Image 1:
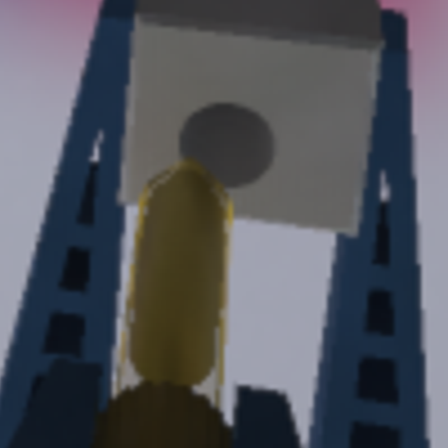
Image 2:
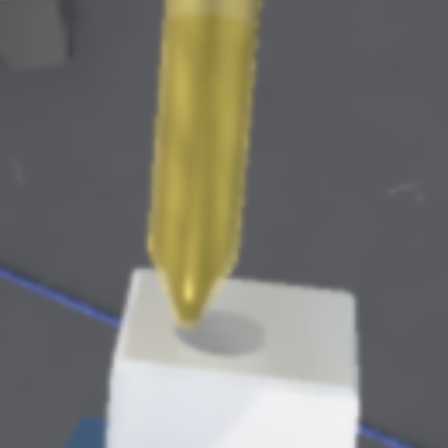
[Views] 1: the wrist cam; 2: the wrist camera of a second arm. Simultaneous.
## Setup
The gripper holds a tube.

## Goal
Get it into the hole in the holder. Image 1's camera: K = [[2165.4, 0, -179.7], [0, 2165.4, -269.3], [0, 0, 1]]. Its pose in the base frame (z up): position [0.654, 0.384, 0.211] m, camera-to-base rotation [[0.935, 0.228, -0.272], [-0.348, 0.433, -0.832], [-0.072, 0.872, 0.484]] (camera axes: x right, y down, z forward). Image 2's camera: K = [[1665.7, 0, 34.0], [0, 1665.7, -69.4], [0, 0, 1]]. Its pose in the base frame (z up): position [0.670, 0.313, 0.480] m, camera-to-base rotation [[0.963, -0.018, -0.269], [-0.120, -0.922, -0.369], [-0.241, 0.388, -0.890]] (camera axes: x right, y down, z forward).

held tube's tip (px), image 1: (189, 167)
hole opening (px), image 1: (226, 145)
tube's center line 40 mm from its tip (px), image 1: (165, 420)
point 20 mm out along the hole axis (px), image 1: (219, 257)
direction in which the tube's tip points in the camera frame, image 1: [0.21, -0.32, 0.93]
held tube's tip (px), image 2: (187, 324)
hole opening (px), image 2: (221, 332)
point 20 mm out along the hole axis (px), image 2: (237, 143)
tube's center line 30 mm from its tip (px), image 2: (210, 33)
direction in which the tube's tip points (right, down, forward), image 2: [-0.05, 0.96, 0.26]
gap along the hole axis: 1 mm
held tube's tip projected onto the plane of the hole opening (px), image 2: (186, 338)
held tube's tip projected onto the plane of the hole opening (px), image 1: (190, 159)
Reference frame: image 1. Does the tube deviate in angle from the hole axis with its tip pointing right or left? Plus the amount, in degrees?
0°
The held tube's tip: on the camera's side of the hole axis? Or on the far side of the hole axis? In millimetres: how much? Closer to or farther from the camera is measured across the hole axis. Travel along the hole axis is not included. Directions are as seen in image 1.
far side, 2 mm
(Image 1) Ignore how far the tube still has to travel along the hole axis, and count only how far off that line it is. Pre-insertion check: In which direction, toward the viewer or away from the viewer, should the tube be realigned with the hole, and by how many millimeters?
Toward the viewer, 2 mm
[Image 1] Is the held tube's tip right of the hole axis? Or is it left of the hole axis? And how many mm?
left, 3 mm
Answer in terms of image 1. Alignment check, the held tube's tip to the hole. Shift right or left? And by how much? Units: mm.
right, 3 mm
